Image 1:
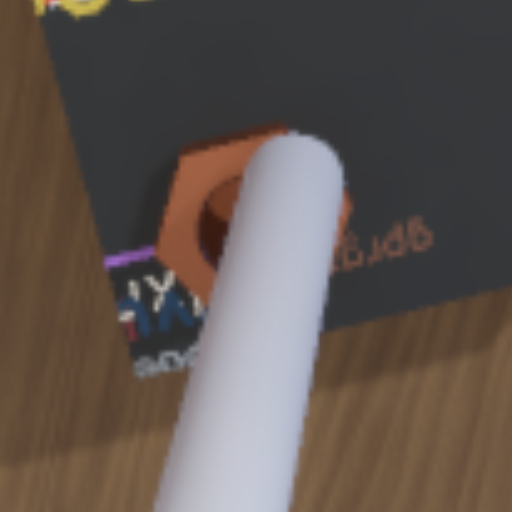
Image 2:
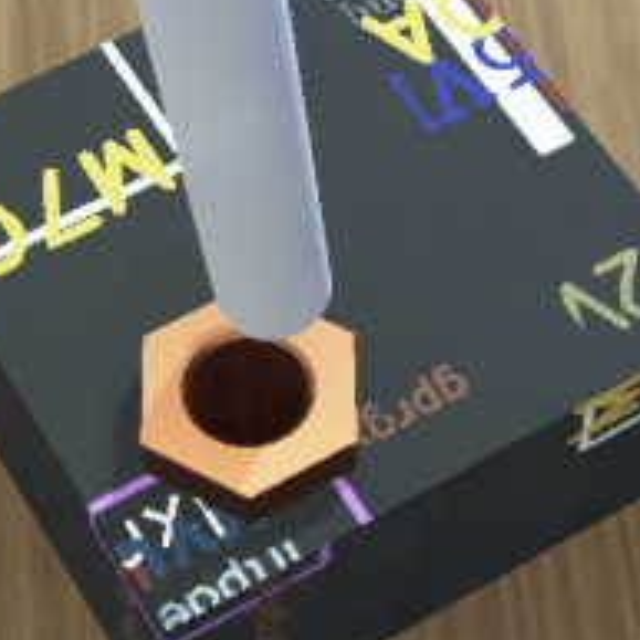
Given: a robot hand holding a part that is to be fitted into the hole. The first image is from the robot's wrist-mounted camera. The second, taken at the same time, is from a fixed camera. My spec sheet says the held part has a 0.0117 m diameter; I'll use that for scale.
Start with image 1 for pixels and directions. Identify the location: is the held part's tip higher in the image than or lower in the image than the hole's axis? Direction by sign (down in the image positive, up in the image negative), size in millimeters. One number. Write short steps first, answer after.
Leading end at [294, 182], hole at [252, 229]
Gap along the axis ≈ 6.2 mm
Pushed straight in, it lands at [292, 170]
Its miss has a component of 59.6 px up in the image
Scale that way ≈ 8.42 px/mm
Offset = 59.6 / 8.42 = 7.1 mm
So: -7.1

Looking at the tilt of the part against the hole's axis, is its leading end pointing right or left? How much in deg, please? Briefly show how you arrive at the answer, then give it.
Leading end at [294, 182]
50 mm back along its center line: [250, 377]
If it were straight, that would be at [311, 303]
The difference has a component of 58.0 px left
At about 10.32 px/mm, that's 58.0 / 10.32 = 5.6 mm
Its back end leans asin(5.6 / 50) = 6° that way, so its leading end points right
So: right, 6°

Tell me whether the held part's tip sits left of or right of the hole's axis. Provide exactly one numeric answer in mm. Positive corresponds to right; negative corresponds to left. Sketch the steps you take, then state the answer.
Leading end at [294, 182], hole at [252, 229]
Gap along the axis ≈ 6.2 mm
Pushed straight in, it lands at [292, 170]
Its miss has a component of 38.4 px right
Scale that way ≈ 8.39 px/mm
Offset = 38.4 / 8.39 = 4.6 mm
So: 4.6

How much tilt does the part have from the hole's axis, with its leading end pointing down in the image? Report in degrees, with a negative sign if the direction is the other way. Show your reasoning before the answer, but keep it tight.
Leading end at [294, 182]
50 mm back along its center line: [250, 377]
If it were straight, that would be at [311, 303]
The difference has a component of 77.6 px down in the image
At about 10.08 px/mm, that's 77.6 / 10.08 = 7.7 mm
Its back end leans asin(7.7 / 50) = 9° that way, so its leading end points up in the image
So: -9

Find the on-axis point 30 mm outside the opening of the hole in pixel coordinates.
[257, 299]

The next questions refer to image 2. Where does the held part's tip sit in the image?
[272, 285]

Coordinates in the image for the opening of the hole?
[248, 388]

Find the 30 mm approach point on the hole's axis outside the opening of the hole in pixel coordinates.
[241, 219]

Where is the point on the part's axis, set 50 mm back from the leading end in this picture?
[224, 56]

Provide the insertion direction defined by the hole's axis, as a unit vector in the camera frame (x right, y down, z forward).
[0.01, 0.58, 0.82]

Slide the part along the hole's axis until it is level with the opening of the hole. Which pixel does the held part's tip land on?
[273, 318]
